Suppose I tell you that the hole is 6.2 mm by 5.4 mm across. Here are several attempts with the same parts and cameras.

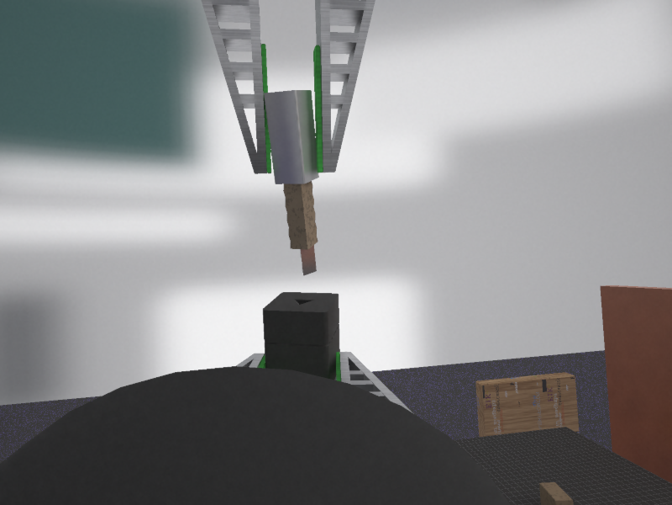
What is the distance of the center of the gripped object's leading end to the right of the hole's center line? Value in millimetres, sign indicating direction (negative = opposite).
1.8
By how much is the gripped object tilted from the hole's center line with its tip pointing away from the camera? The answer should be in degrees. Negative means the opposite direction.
9
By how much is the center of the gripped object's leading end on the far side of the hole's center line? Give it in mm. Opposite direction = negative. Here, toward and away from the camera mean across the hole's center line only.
-1.1

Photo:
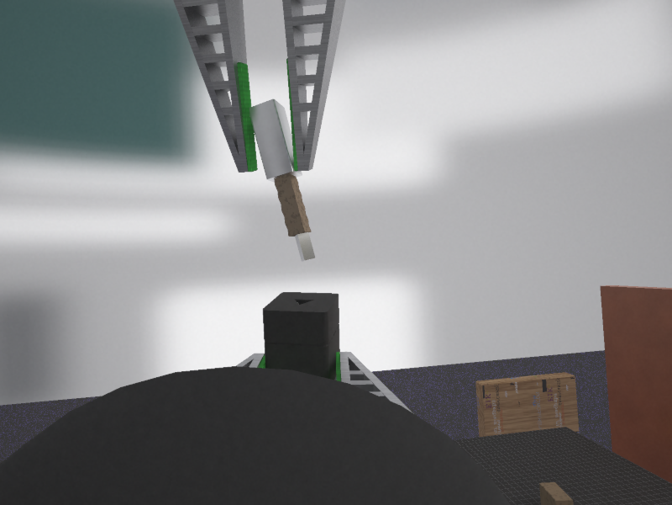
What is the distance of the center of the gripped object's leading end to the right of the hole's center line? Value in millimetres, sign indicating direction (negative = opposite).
1.9
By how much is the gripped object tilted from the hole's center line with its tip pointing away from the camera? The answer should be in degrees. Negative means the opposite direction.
-11
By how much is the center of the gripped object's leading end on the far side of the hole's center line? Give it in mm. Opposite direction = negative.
9.2

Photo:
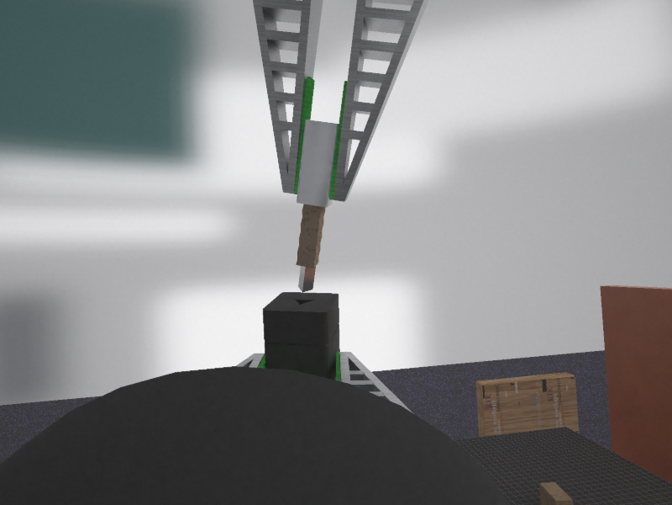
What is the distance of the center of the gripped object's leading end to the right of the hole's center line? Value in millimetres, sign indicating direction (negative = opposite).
0.7
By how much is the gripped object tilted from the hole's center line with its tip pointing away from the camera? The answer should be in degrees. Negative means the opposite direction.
5
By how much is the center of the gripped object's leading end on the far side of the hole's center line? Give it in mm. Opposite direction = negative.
4.8

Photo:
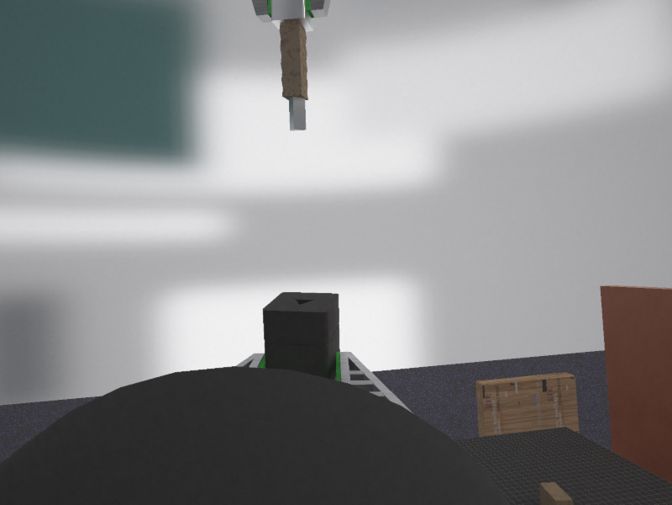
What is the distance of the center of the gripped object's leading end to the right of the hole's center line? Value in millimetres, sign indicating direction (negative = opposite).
0.0
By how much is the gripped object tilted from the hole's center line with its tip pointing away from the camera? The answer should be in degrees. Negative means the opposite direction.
0
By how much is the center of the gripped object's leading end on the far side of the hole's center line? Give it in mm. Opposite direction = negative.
0.0

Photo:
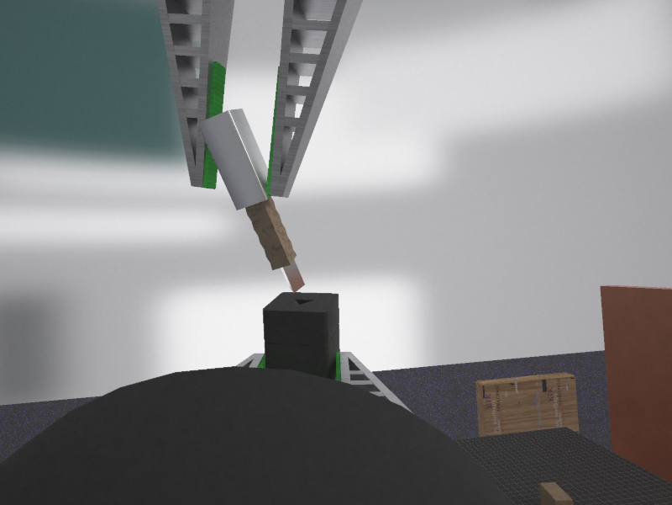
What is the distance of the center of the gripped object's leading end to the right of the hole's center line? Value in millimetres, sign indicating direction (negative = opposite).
-1.8
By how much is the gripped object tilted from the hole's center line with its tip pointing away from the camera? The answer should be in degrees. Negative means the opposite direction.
6
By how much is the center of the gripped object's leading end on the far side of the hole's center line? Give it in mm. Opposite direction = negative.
-6.5

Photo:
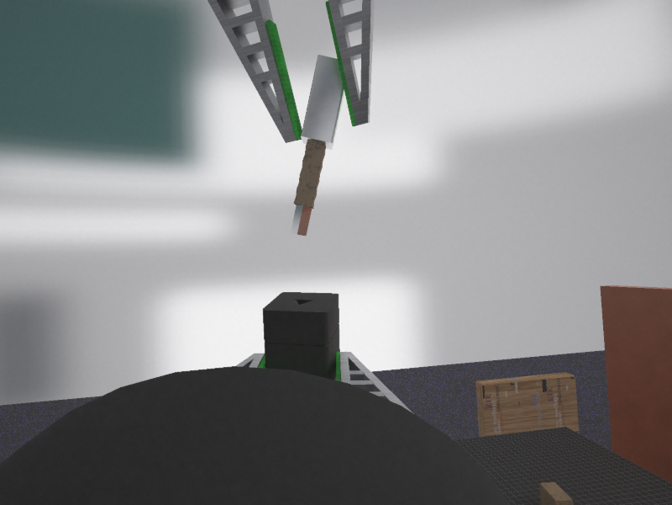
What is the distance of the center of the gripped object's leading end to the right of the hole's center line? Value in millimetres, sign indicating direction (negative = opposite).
-0.8
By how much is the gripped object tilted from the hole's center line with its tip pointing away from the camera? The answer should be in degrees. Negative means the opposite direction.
-6
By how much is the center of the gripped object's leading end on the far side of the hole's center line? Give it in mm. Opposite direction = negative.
1.1

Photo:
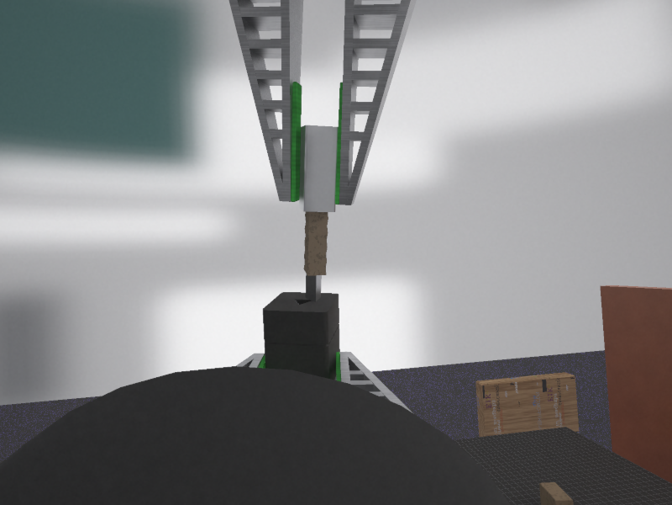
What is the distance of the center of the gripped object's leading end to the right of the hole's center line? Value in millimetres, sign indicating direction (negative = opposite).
3.6
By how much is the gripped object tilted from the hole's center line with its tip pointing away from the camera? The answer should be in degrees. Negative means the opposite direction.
3
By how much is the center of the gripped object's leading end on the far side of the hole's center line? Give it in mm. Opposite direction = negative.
0.6

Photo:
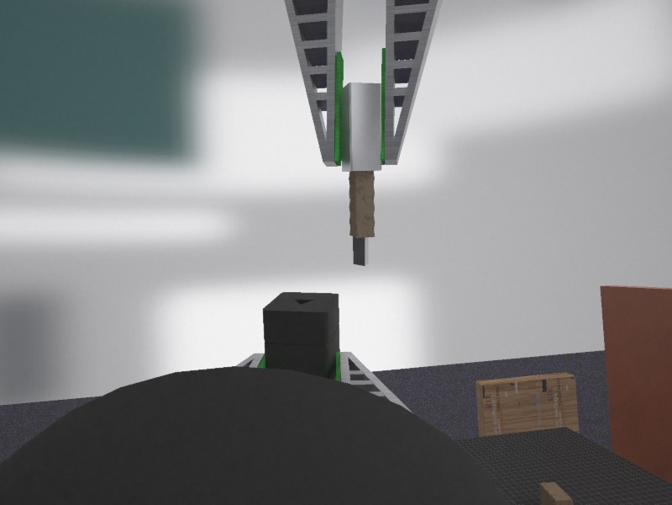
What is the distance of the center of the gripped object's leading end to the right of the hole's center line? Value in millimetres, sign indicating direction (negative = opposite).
19.1
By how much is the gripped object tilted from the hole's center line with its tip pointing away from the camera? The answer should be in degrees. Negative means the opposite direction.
0
